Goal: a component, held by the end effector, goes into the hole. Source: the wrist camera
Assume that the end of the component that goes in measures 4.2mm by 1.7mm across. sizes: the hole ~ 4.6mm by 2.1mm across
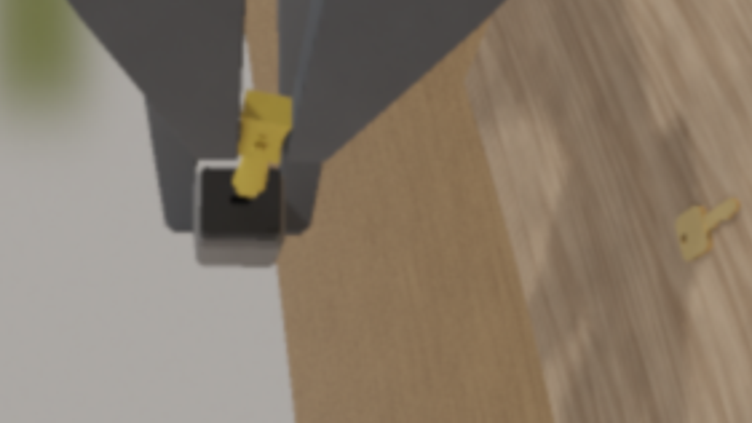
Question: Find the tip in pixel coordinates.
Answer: (246, 192)
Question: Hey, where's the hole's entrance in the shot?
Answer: (240, 199)
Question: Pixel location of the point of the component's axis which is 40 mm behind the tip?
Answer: (264, 124)
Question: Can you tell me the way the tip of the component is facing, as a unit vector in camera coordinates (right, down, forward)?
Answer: [0.00, 0.28, 0.96]
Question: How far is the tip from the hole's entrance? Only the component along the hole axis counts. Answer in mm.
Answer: Hard to tell when looking along the axis: probably 0 to 12 mm. A look from the side would help.
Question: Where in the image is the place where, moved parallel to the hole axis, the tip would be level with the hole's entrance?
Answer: (245, 198)
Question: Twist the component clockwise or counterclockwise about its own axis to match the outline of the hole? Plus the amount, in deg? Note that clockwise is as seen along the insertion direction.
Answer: Hard to tell from this view: somewhere between 6 degrees clockwise and 28 degrees counterclockwise. A closer look or another angle would help.
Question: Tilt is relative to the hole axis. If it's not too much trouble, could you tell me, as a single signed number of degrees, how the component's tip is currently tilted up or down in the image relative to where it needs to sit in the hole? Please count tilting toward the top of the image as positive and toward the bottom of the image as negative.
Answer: -2°
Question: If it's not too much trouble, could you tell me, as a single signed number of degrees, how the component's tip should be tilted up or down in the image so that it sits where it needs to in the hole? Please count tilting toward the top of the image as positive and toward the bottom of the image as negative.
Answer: +2°
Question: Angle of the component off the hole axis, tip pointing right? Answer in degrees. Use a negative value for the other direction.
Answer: -2
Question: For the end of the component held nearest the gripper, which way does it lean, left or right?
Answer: right
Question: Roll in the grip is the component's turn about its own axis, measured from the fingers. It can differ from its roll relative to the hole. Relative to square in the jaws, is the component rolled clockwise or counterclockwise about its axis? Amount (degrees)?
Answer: Unclear from this view: probably between 35 degrees clockwise and 2 degrees clockwise. I'd look again from closer, or from another side.
